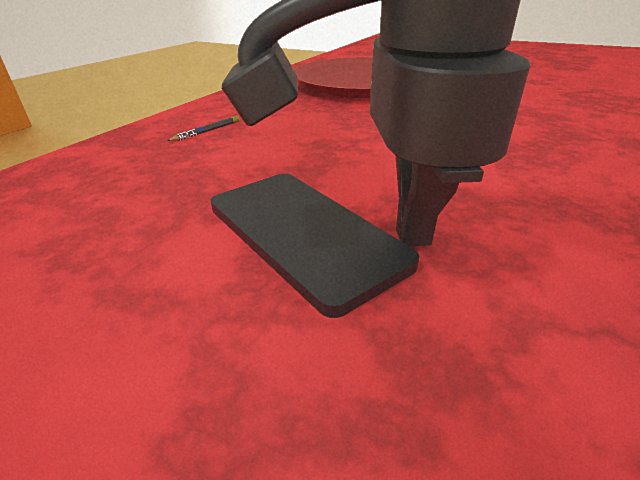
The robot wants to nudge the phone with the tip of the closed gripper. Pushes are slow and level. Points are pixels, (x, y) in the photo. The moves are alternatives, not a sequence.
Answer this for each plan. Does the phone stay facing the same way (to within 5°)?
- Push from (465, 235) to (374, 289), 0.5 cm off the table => No
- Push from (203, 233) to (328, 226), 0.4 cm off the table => No
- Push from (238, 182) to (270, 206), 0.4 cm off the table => Yes
